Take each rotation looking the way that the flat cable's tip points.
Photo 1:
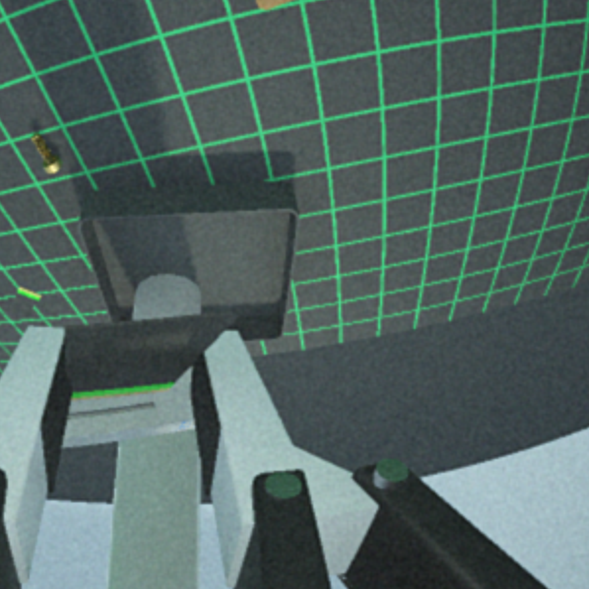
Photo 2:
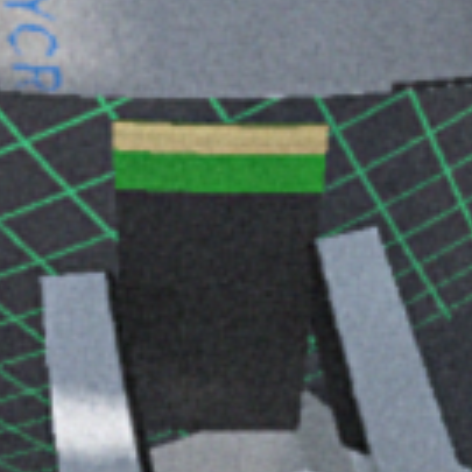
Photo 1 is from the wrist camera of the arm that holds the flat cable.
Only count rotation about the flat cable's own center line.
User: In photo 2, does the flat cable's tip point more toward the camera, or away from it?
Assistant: Toward
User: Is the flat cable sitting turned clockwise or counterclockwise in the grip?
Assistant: Counterclockwise
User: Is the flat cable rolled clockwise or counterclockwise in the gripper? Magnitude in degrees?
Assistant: Counterclockwise, 9°
